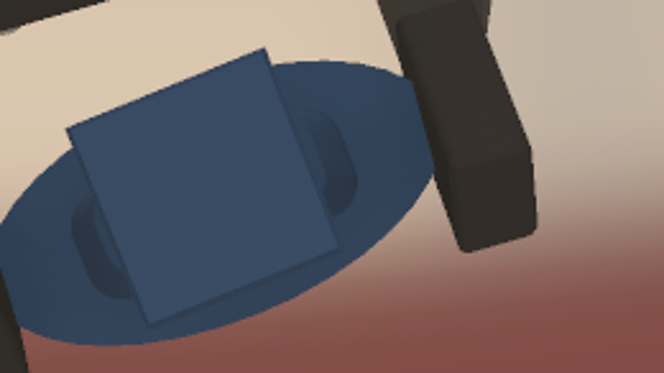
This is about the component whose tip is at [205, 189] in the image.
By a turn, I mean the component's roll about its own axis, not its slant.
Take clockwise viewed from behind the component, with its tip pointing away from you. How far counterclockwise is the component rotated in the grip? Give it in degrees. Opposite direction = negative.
-6
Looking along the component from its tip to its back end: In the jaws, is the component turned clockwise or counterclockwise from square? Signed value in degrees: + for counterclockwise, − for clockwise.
6
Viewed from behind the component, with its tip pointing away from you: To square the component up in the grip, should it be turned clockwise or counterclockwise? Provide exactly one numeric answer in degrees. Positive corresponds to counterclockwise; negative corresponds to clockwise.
6
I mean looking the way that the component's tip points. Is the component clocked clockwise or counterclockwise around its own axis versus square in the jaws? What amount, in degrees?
Clockwise, 6°
